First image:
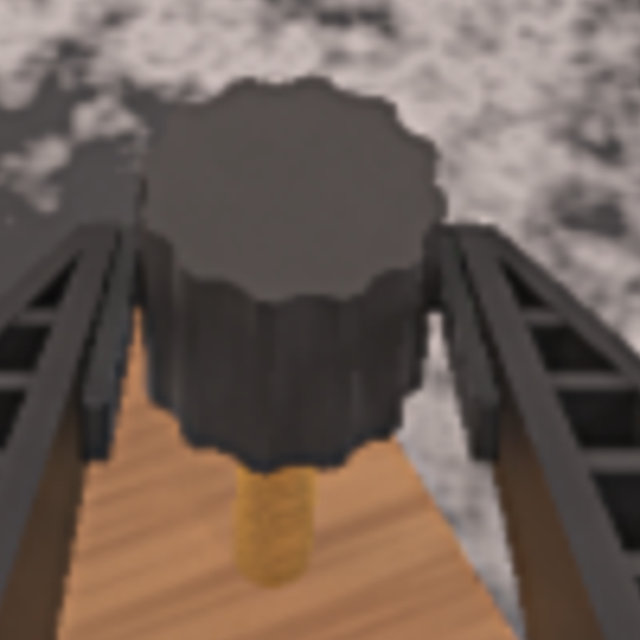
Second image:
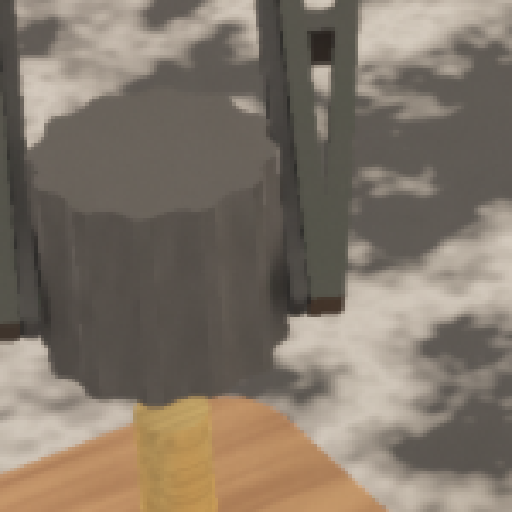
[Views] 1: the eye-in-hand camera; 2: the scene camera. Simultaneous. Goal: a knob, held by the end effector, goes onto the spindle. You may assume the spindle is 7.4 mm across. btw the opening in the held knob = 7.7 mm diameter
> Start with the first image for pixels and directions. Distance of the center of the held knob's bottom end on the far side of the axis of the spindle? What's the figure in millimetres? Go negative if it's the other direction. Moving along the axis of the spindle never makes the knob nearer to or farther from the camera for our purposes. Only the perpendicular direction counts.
-1.6
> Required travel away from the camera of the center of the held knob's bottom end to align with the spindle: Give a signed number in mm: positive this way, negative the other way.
+1.6
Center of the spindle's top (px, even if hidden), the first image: (280, 400)
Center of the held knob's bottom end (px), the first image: (282, 359)
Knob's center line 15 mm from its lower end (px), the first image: (289, 241)
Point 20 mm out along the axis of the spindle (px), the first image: (289, 248)
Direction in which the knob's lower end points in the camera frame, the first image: [-0.03, 0.65, 0.76]
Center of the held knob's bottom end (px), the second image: (166, 336)
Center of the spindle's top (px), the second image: (171, 409)
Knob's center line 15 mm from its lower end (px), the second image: (156, 209)
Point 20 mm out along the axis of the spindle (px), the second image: (158, 242)
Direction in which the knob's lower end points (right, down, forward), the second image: [-0.06, 0.86, 0.51]
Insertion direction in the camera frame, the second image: [-0.06, 0.86, 0.51]
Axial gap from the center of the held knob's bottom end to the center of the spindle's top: 7.7 mm
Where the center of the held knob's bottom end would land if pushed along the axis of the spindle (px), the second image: (171, 400)
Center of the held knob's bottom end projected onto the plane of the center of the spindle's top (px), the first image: (279, 415)
